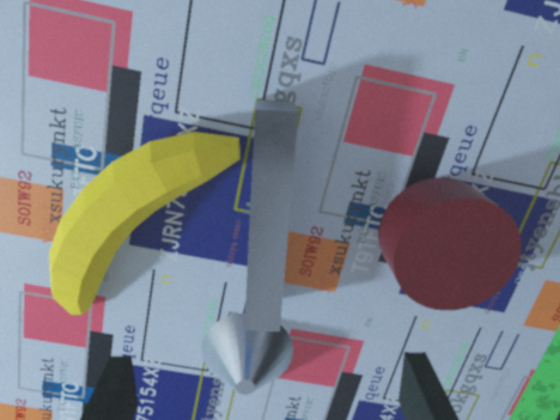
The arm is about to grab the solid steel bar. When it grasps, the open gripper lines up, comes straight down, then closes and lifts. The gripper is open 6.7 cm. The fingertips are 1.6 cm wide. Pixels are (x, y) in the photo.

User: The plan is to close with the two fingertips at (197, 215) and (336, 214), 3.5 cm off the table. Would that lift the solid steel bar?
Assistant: No.
